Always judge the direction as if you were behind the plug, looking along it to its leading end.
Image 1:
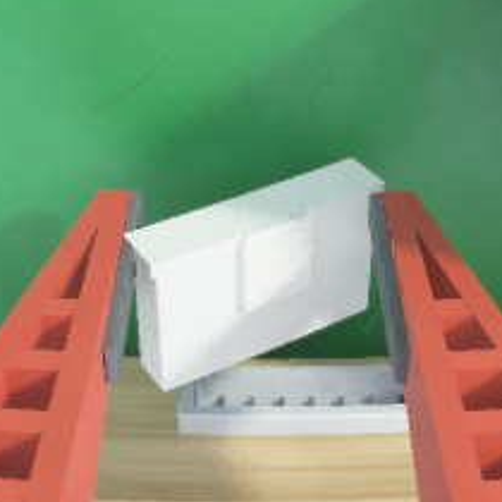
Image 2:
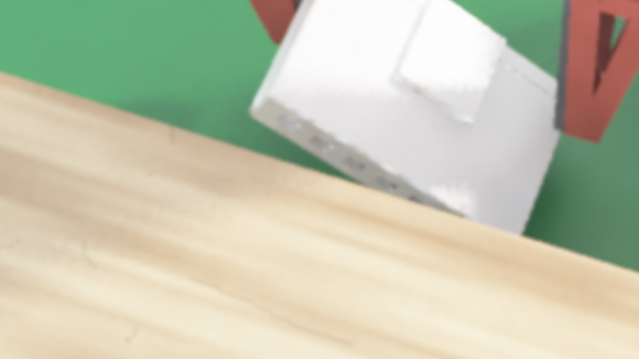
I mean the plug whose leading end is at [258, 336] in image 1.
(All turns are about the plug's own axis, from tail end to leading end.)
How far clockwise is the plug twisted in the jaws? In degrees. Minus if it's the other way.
-32
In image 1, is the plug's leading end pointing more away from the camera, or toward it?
Away
